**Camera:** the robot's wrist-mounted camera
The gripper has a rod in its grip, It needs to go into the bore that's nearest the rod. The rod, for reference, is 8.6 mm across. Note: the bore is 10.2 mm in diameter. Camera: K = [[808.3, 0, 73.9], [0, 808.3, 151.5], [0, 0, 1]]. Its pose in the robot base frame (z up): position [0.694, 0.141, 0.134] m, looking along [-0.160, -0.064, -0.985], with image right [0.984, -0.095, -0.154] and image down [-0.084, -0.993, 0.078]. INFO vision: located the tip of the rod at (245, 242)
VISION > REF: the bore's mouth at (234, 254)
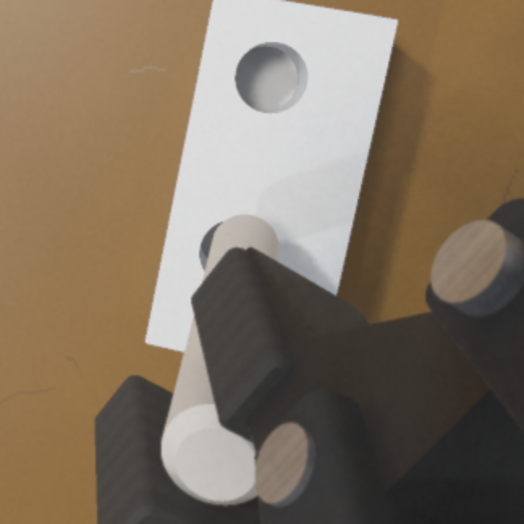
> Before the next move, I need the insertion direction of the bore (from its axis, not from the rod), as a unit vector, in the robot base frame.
[0.00, 0.00, -1.00]
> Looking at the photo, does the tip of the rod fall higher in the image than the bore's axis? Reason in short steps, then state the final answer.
Tip at (245, 242), bore at (234, 254)
Gap along the axis ≈ 8.6 mm
Pushed straight in, it lands at (242, 231)
Its miss has a component of 23.1 px up in the image
Scale that way ≈ 6.8 px/mm
Offset = 23.1 / 6.8 = 3.4 mm
=> Yes
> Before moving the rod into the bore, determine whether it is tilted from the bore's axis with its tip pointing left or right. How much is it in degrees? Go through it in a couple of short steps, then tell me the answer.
Tip at (245, 242)
50 mm back along its center line: (216, 459)
If it were straight, that would be at (283, 369)
The difference has a component of 64.2 px left
At about 13.67 px/mm, that's 64.2 / 13.67 = 4.7 mm
Its rear end leans asin(4.7 / 50) = 5° that way, so its tip points right
=> Right, 5 degrees
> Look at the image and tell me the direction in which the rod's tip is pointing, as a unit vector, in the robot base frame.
[0.11, 0.14, -0.98]
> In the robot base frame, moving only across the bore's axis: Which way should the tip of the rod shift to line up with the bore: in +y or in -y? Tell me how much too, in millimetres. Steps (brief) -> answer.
Move right ≈ -1.1 mm, along [1.00, -0.10, 0.00]
Move down in the image ≈ 3.4 mm, along [-0.10, -1.00, 0.00]
y: -1.1 × -0.1 + 3.4 × -1.0 = -3.3 mm
=> -y, 3.3 mm
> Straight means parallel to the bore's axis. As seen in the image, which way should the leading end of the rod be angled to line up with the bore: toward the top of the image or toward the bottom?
bottom
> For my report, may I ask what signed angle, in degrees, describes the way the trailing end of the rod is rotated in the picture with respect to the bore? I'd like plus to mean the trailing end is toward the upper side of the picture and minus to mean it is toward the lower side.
-9°
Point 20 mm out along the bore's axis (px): (241, 287)
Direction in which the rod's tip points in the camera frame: [0.24, -0.23, 0.94]
